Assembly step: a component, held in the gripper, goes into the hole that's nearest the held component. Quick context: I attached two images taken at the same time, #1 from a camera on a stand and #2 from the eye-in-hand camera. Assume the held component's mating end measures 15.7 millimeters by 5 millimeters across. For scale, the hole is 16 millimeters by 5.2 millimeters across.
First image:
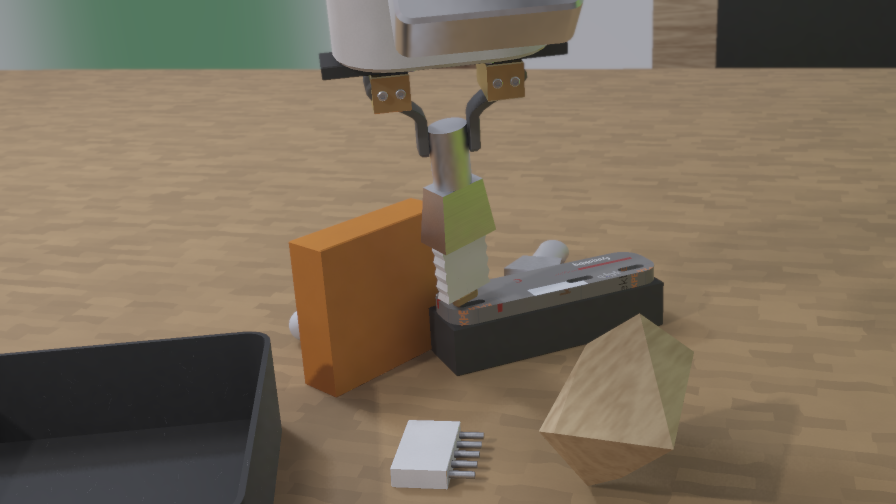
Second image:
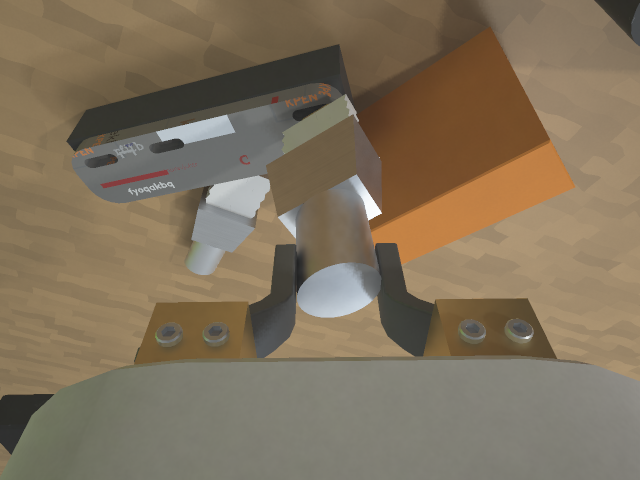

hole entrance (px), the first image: (470, 303)
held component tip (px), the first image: (465, 299)
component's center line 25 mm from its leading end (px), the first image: (461, 258)
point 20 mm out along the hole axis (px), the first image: (468, 267)
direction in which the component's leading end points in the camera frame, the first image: [0.10, 0.86, 0.51]
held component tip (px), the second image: (318, 116)
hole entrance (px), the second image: (311, 112)
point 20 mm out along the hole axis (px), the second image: (310, 143)
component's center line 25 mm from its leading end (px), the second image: (321, 145)
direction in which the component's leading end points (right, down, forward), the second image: [-0.05, -0.61, 0.79]
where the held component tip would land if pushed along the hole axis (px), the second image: (318, 112)
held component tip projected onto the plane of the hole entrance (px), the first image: (465, 304)
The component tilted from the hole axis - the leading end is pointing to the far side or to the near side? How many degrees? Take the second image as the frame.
far side, 10°
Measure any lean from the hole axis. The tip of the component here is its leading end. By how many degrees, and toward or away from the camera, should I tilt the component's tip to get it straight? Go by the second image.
10 degrees, toward the camera.
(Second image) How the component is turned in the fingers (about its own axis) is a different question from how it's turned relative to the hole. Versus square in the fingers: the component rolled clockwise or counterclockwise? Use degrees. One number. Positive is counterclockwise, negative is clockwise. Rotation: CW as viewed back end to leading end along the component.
31
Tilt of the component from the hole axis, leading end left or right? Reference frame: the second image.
left
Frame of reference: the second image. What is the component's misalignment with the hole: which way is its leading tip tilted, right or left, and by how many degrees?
Left, 3 degrees
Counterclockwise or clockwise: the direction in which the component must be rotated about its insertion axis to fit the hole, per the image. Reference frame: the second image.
clockwise
